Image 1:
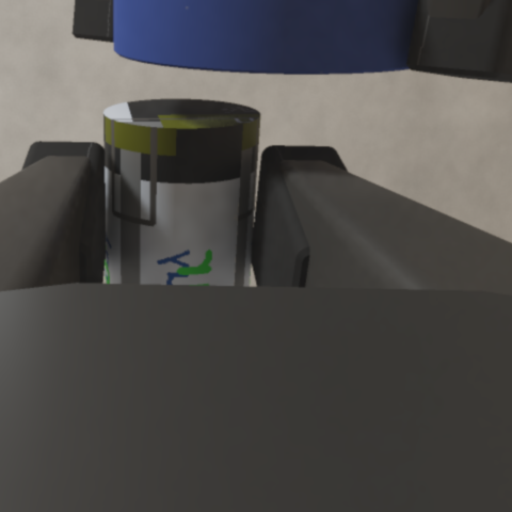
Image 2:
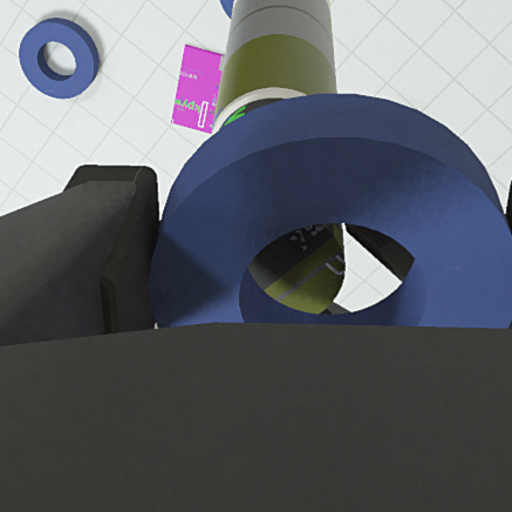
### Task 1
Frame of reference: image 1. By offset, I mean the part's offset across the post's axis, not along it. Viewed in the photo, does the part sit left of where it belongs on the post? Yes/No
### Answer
No
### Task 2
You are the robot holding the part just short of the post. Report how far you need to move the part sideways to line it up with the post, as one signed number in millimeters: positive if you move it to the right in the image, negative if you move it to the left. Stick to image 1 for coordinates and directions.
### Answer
-10.2 mm
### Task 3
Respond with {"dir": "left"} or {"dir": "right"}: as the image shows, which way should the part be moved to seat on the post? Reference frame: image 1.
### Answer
{"dir": "left"}
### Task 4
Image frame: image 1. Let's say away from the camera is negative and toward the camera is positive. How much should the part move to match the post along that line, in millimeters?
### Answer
+3.0 mm
